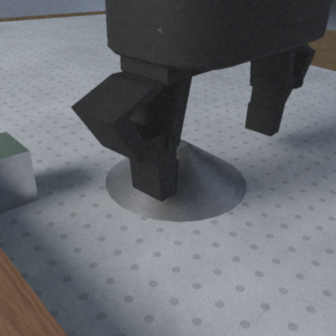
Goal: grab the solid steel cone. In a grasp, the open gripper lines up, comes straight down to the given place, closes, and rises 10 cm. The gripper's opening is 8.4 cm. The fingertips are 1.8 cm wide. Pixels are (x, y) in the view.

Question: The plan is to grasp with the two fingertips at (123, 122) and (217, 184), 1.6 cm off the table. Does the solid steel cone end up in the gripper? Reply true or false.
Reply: false
